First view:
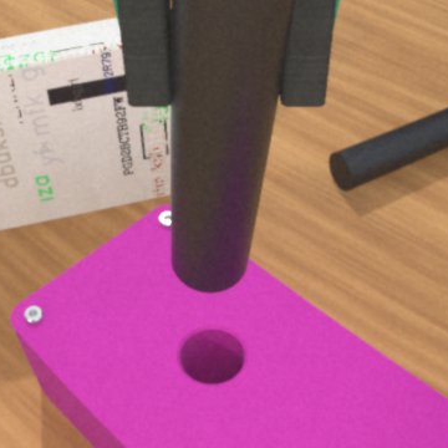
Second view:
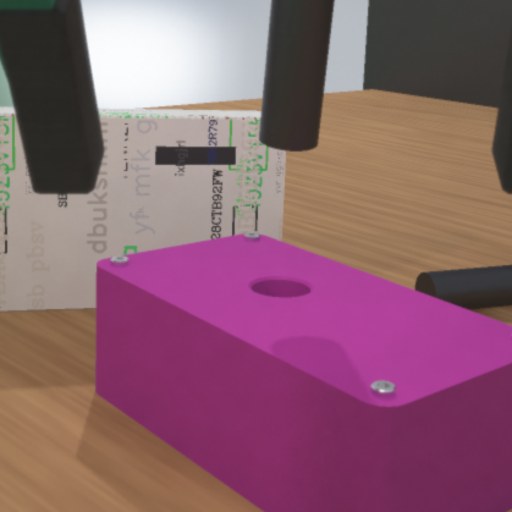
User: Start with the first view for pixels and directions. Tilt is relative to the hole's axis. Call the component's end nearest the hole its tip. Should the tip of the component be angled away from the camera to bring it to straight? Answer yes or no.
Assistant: no
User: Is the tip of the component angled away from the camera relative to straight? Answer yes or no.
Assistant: yes
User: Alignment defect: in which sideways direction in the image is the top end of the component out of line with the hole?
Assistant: Right
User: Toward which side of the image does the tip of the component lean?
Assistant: Left
